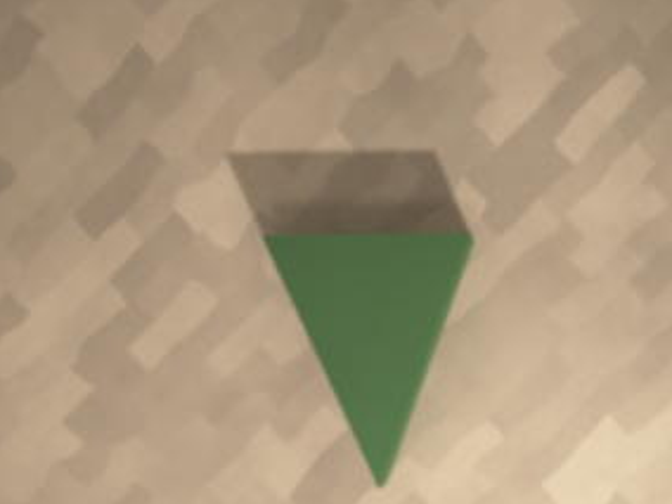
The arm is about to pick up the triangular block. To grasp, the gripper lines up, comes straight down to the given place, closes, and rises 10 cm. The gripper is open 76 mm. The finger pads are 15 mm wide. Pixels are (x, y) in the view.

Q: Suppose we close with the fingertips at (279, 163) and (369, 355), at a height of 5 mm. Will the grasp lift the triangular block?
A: No.
